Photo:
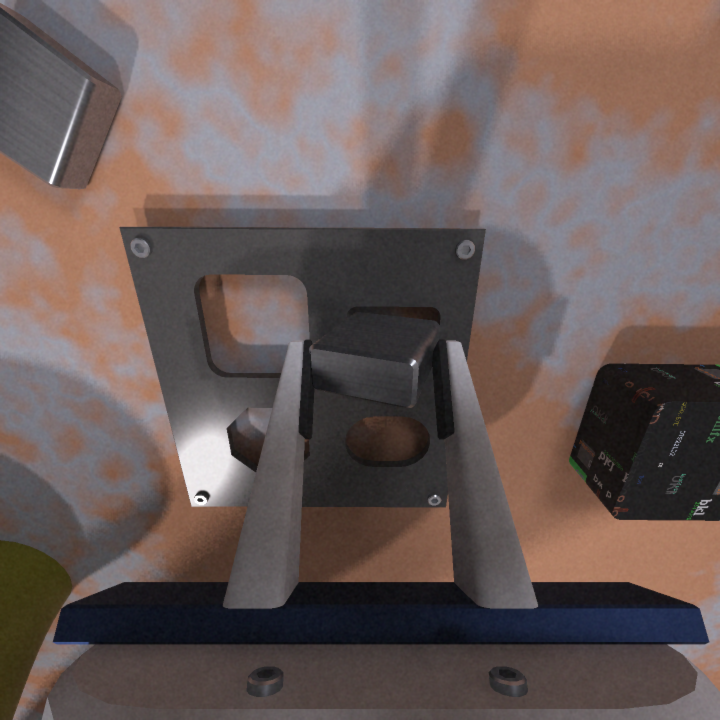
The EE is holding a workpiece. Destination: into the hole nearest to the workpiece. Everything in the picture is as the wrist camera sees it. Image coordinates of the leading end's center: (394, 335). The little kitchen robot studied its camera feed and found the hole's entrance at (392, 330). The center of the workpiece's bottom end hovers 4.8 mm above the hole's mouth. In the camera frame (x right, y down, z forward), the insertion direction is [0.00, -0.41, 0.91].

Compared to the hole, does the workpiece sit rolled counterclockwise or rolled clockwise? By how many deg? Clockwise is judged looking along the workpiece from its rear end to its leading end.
0°

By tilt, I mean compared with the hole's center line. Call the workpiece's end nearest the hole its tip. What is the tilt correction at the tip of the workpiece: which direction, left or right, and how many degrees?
Left, 21°

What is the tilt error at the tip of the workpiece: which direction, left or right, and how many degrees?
Right, 21°

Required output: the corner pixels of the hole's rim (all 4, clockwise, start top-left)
(346, 306), (441, 306), (436, 352), (346, 352)

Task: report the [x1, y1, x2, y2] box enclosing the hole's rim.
[346, 306, 441, 352]

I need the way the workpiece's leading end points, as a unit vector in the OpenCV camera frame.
[0.36, -0.39, 0.84]

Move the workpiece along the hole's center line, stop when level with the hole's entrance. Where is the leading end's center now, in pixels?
(393, 330)
